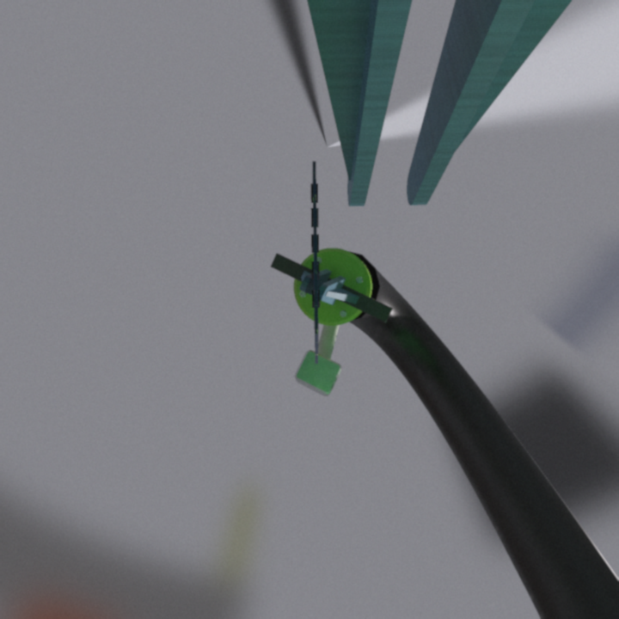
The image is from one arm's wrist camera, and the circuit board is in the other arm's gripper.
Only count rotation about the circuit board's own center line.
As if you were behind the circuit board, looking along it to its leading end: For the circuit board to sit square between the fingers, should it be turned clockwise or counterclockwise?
counterclockwise
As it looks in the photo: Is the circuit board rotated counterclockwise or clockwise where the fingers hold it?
counterclockwise
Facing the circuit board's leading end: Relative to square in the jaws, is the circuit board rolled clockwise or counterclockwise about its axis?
counterclockwise
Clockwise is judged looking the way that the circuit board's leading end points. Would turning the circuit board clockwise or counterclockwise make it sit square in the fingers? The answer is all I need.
counterclockwise
